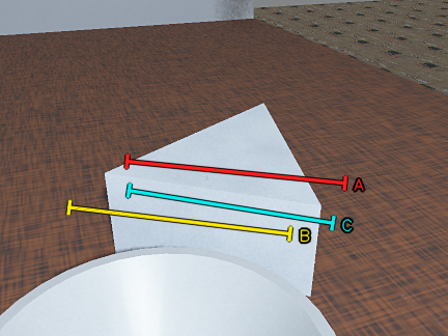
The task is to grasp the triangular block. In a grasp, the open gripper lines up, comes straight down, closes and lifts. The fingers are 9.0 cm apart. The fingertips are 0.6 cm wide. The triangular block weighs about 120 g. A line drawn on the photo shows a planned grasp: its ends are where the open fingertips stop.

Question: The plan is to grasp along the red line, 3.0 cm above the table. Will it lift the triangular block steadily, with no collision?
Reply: Yes
